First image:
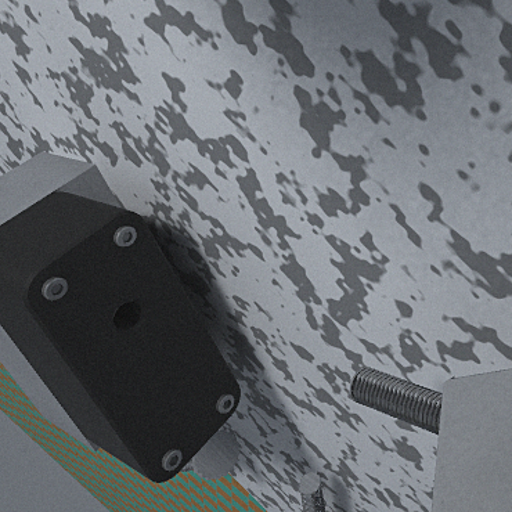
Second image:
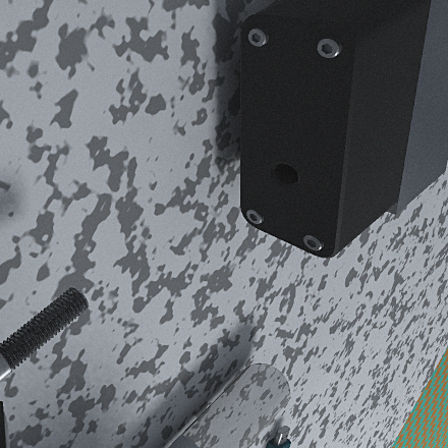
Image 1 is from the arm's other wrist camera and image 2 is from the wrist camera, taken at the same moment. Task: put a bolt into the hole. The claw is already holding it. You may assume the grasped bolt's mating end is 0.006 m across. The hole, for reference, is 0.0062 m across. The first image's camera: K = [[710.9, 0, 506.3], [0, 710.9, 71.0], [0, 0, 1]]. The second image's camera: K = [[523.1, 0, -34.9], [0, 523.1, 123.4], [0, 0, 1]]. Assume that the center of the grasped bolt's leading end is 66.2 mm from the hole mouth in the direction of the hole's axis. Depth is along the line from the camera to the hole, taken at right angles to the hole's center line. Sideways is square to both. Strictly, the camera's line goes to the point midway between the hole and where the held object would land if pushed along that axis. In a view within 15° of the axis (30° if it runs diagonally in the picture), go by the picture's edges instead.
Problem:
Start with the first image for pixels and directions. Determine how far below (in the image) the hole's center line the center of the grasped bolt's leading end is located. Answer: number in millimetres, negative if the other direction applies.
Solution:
-5.0
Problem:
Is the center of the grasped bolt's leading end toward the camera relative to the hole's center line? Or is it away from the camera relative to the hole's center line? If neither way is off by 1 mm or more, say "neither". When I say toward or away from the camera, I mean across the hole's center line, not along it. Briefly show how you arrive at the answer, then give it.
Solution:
The first image: tip at (361, 384), hole at (129, 316)
The second image: tip at (80, 297), hole at (284, 175)
Let g be the gap along the axis, d the offset away from the first image's camera, and s the offset downward in the first image
s ≈ -5.0 mm
In the first image it looks 39.7 mm out along the axis: 0.57 g + 0.82 d + 0.02 s = 39.7
In the second image it looks 48.7 mm out along the axis: 0.7 g - 0.33 d - 0.63 s = 48.7
Solving: g = 66.2 mm, d = 2.5 mm
Final answer: away
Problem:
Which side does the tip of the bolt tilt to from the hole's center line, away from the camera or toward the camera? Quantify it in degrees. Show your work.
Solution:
Tip at (361, 384)
10 mm back along its center line: (401, 399)
If it were straight, that would be at (404, 401)
The difference has a component of 2.7 px toward the camera
At about 3.43 px/mm, that's 2.7 / 3.43 = 0.8 mm
Its rear end leans asin(0.8 / 10) = 5° that way, so its tip points away from the camera
Final answer: away, 5 deg
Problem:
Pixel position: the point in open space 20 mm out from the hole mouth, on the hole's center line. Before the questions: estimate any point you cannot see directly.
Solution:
(182, 340)
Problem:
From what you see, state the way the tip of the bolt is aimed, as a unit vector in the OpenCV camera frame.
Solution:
[-0.81, 0.00, 0.59]
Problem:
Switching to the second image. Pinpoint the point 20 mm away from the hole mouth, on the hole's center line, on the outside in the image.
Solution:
(235, 211)
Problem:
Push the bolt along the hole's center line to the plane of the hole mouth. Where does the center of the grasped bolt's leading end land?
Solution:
(264, 168)
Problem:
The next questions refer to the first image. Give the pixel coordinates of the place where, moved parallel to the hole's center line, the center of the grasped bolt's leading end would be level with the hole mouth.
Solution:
(150, 298)
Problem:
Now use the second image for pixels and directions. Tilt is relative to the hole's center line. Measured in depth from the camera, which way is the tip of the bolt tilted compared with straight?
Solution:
Toward the camera
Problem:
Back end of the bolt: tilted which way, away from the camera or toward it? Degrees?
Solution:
Away from the camera, 3°
